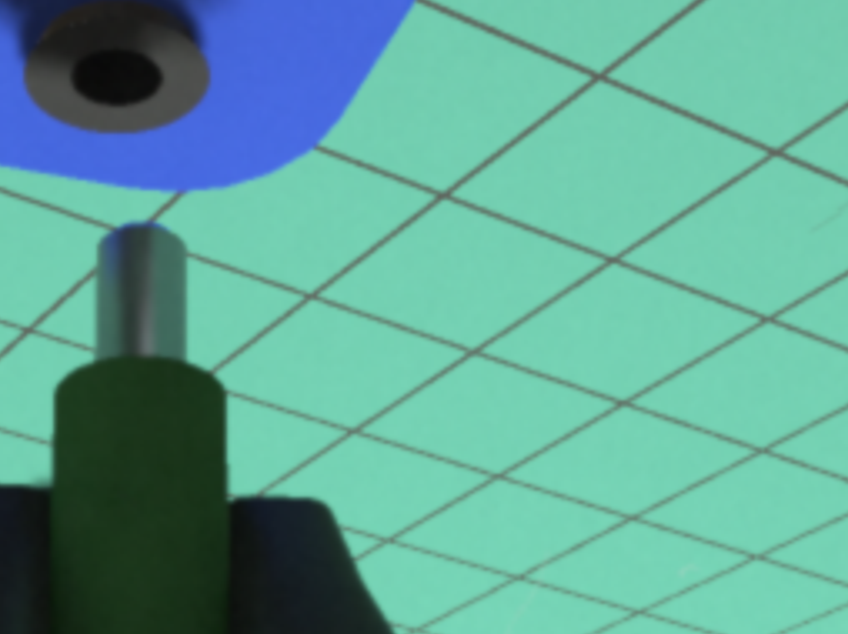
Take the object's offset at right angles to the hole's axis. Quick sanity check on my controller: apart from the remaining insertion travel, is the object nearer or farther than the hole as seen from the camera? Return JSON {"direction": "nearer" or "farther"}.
{"direction": "farther"}

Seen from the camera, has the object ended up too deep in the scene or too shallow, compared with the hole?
Too deep

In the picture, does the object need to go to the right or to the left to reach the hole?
It needs to go to the left.
